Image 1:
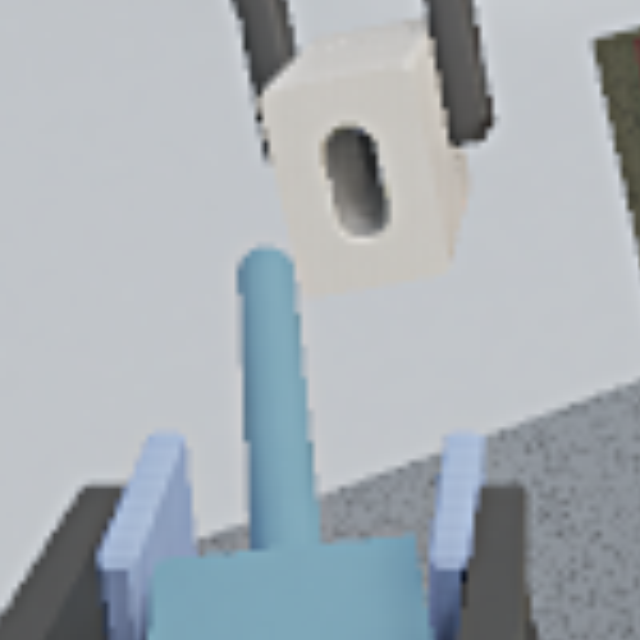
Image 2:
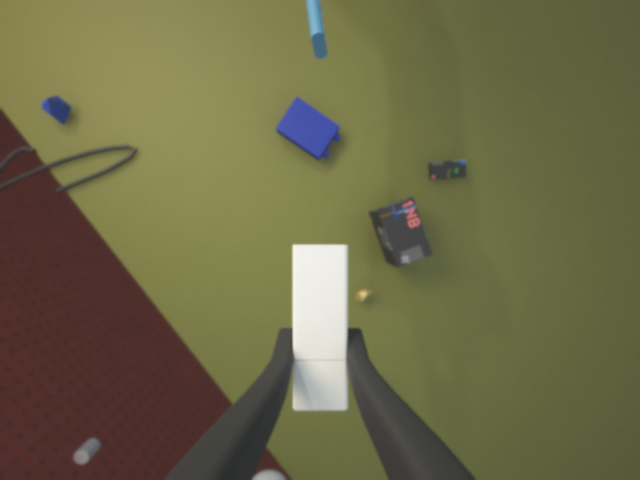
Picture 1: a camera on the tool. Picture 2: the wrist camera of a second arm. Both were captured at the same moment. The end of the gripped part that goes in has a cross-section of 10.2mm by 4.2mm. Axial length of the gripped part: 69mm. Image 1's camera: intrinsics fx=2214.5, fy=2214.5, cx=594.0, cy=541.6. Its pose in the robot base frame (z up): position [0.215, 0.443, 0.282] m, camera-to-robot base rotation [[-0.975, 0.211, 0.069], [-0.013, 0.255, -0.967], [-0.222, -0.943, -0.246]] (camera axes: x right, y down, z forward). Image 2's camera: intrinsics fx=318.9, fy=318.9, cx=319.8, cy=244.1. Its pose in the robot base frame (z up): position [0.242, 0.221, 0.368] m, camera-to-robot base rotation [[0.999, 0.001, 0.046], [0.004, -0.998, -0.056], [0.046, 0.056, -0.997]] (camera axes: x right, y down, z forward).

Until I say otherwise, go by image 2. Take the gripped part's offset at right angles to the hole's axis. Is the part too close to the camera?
Yes.
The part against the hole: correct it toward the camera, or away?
away
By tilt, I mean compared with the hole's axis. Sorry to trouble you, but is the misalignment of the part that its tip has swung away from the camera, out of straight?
No
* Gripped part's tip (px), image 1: (270,309)
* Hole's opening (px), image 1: (355,184)
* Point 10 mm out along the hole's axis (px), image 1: (345,202)
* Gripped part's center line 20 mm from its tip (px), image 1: (278,430)
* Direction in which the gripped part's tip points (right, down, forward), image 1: [-0.15, -0.49, 0.86]
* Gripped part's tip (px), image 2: (319,46)
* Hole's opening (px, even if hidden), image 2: (320,245)
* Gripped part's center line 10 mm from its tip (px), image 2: (316,21)
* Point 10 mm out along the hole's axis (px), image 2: (320,214)
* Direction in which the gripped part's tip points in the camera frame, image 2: [0.11, 0.97, -0.23]
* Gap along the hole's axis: 64 mm
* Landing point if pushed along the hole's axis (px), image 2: (319,245)
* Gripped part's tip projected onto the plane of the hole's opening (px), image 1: (352,164)
